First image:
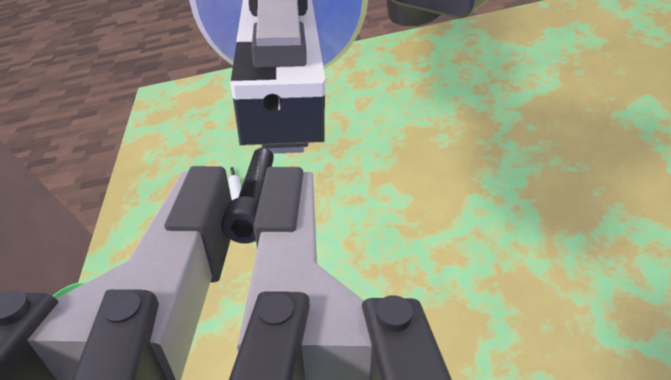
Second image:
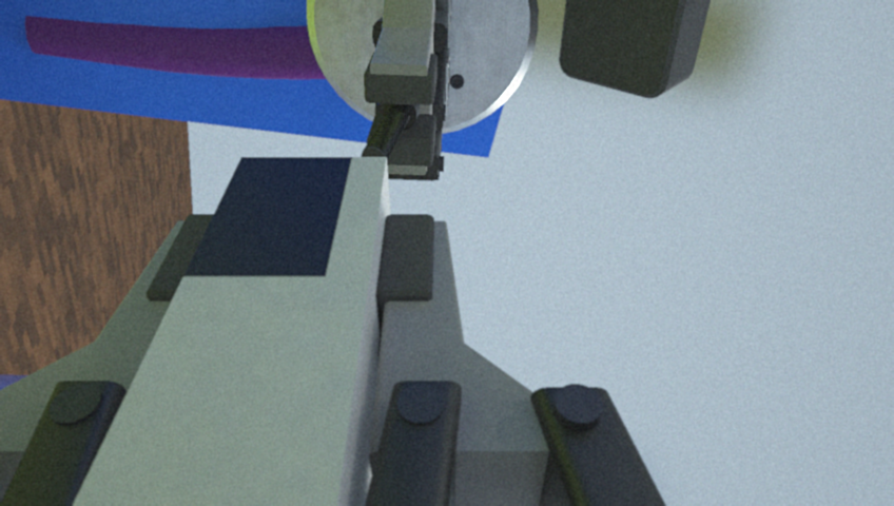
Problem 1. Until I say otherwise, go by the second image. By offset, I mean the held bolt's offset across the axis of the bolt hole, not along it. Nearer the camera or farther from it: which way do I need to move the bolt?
Nearer the camera.
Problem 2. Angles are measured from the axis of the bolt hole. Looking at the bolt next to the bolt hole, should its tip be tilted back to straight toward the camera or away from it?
Its tip should be tilted back away from the camera.
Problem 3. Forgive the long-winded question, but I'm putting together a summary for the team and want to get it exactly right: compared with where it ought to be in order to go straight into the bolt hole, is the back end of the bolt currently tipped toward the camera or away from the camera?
Away
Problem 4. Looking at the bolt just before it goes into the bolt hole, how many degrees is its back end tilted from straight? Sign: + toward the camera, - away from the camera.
-4°
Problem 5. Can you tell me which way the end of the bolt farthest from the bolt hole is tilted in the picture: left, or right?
Right
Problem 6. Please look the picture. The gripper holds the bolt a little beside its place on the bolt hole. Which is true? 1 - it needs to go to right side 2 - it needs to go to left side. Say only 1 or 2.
2
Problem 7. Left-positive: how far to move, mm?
1.1 mm
